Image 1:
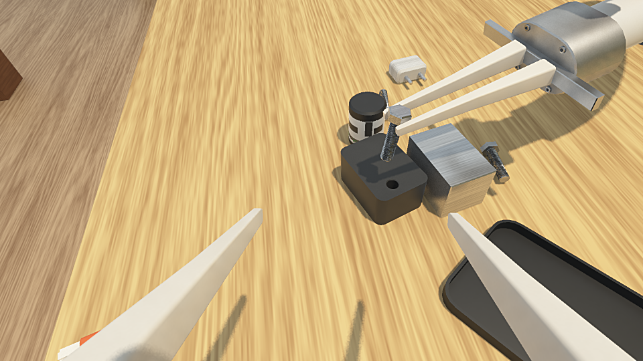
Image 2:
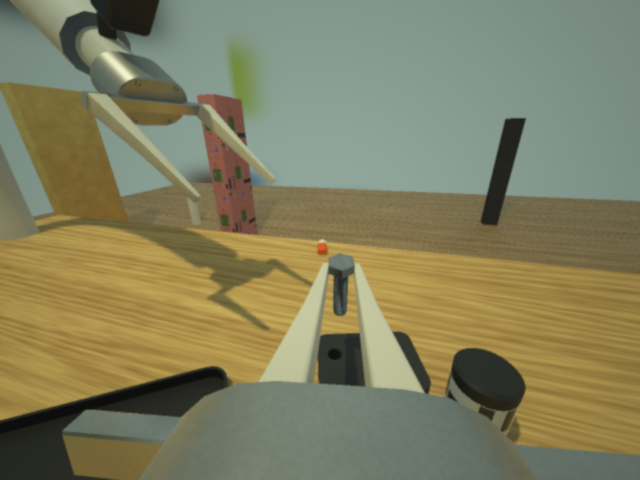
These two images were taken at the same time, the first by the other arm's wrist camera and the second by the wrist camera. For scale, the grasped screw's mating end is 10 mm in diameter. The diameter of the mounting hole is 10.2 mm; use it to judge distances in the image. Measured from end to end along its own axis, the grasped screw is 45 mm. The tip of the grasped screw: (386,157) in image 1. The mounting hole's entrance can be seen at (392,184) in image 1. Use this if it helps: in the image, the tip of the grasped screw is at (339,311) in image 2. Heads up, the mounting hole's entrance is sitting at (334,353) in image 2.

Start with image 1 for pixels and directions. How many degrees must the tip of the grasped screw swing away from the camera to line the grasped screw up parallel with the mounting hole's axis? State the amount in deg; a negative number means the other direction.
5.5
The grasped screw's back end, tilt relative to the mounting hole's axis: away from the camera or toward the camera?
away
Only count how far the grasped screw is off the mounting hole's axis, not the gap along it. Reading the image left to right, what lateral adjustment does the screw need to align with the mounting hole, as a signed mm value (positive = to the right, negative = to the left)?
+7.9 mm
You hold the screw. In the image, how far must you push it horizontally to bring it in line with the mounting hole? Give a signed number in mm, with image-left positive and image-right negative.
-7.9 mm
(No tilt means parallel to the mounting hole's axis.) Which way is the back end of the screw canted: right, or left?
It's canted right.
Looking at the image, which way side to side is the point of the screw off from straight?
Left
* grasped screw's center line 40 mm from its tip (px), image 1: (398,116)
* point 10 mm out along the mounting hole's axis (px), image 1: (393,176)
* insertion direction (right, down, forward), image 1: [0.05, 0.65, 0.76]
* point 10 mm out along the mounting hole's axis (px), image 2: (334,343)
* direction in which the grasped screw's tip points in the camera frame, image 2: [0.03, 0.84, 0.54]
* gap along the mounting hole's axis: 32.8 mm
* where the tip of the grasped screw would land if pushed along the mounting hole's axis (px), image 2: (339,346)
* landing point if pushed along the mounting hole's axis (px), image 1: (383,183)
